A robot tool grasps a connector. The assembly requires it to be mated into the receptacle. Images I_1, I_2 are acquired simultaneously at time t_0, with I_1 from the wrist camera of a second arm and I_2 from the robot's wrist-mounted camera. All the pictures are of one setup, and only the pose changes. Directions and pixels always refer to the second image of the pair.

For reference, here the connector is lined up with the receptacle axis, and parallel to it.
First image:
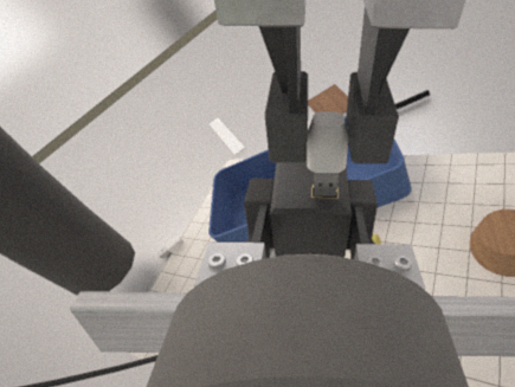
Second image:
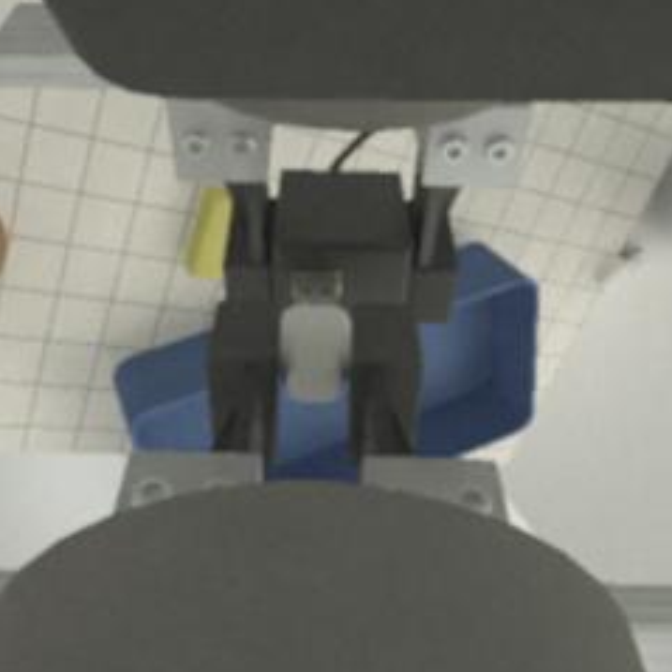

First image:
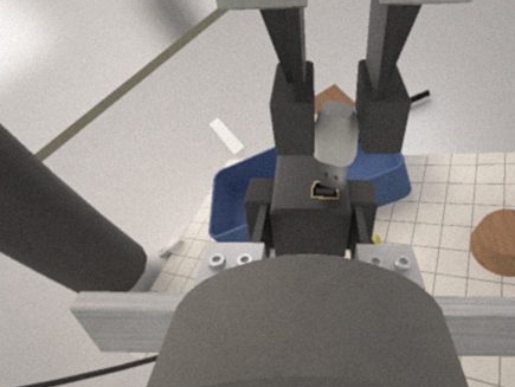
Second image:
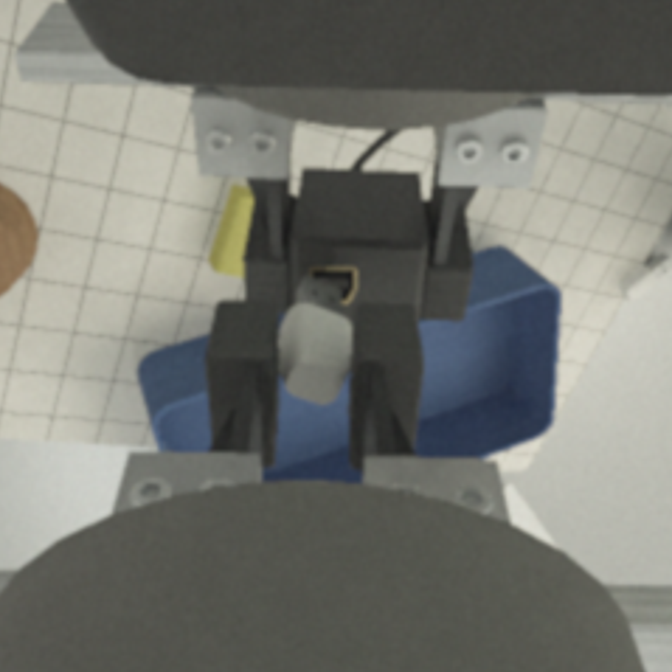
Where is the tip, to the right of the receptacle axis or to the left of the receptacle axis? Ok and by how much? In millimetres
3.2 mm left
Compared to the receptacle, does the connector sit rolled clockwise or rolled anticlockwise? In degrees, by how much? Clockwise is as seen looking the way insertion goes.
23° clockwise
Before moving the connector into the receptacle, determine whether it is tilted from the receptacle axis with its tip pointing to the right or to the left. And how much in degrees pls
2° left
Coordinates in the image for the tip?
(316, 296)
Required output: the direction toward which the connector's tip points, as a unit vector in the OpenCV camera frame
[0.02, -0.55, 0.84]

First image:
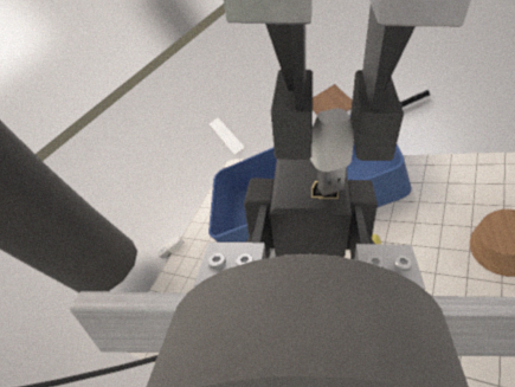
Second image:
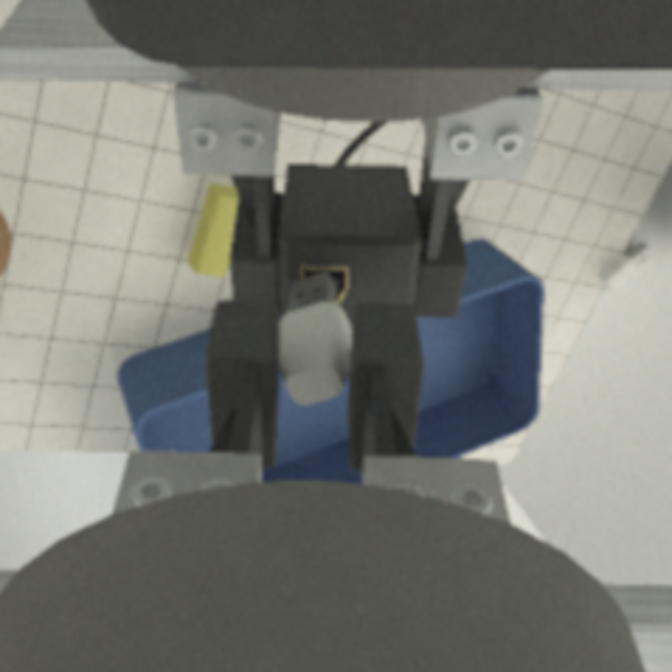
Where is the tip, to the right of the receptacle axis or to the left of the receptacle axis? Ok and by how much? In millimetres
1.5 mm left
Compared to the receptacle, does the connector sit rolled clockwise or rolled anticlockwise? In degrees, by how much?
23° anticlockwise
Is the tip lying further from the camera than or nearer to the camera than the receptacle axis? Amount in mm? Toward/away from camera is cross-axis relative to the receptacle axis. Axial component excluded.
1.4 mm further
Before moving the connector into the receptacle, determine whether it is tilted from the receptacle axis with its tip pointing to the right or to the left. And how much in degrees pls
0°
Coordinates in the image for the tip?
(316, 291)
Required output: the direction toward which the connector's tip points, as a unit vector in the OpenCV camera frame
[0.02, -0.59, 0.81]

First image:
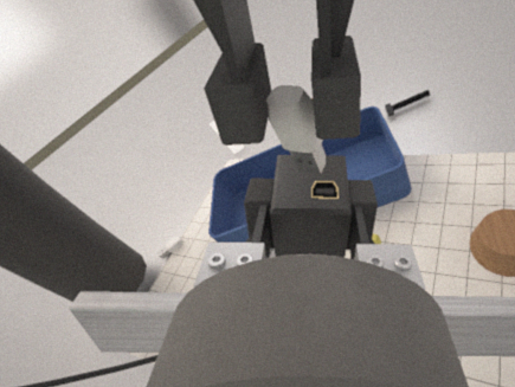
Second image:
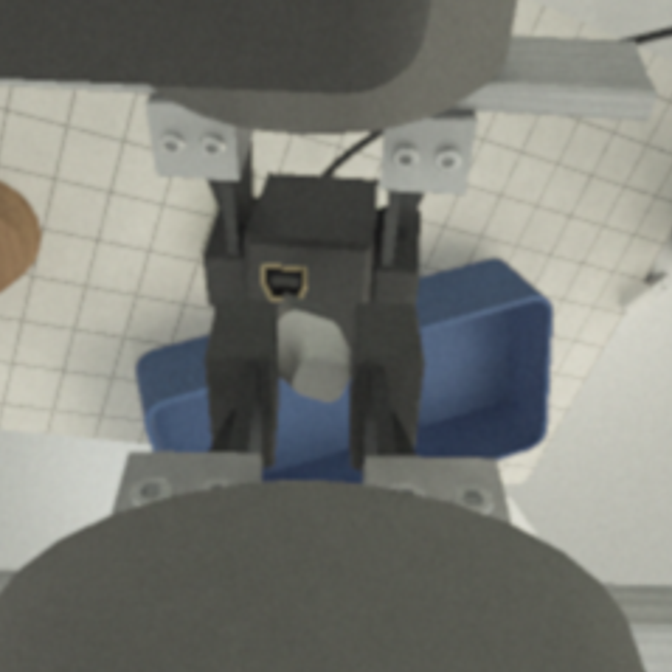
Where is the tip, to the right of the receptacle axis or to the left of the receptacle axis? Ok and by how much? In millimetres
3.8 mm right
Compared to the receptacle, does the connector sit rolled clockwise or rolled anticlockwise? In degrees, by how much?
23° clockwise
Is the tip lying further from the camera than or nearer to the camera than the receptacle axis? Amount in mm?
1.7 mm nearer
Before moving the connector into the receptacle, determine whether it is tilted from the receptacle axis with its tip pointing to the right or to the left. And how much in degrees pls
13° left
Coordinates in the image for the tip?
(295, 314)
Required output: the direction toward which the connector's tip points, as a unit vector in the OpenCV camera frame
[-0.17, -0.39, 0.90]

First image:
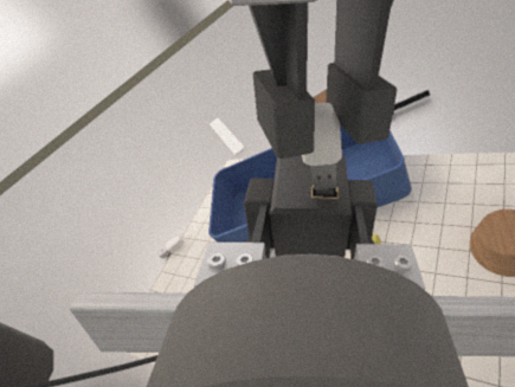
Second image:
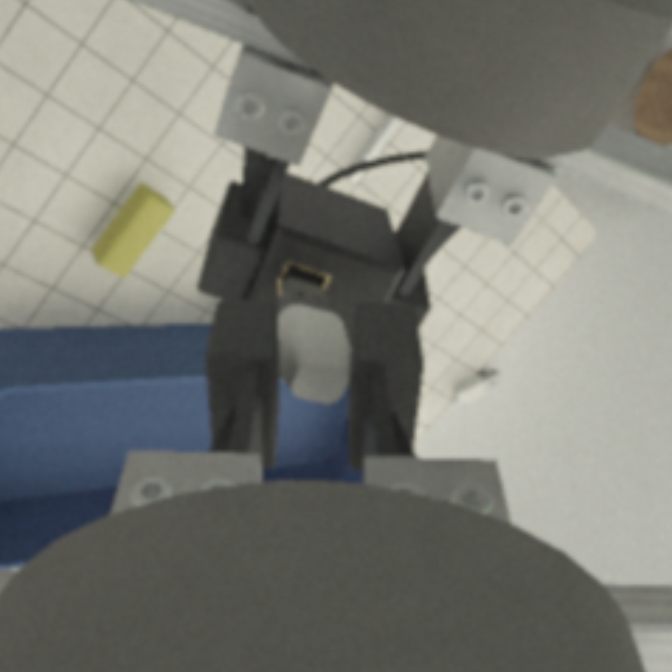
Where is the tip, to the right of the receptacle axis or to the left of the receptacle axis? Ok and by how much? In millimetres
0.6 mm left
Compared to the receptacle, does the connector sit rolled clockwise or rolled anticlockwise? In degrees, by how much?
0°
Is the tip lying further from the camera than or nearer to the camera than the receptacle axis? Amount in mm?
1.1 mm further
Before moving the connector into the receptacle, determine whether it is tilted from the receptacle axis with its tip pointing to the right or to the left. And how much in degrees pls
7° left
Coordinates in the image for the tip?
(298, 297)
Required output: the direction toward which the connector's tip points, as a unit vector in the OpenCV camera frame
[-0.14, -0.54, 0.83]
